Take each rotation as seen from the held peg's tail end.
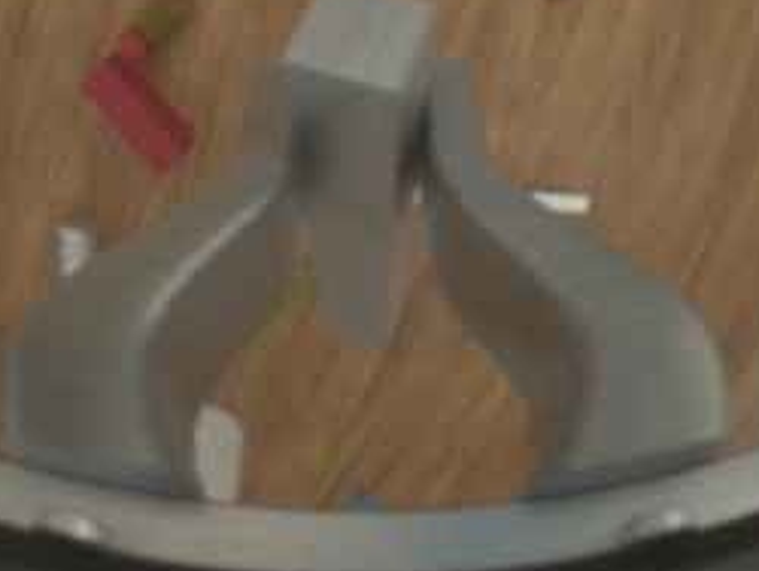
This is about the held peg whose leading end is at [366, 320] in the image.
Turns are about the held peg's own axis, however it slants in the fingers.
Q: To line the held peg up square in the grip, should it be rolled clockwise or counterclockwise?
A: Counterclockwise
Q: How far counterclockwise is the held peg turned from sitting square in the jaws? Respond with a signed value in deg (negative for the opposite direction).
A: -20
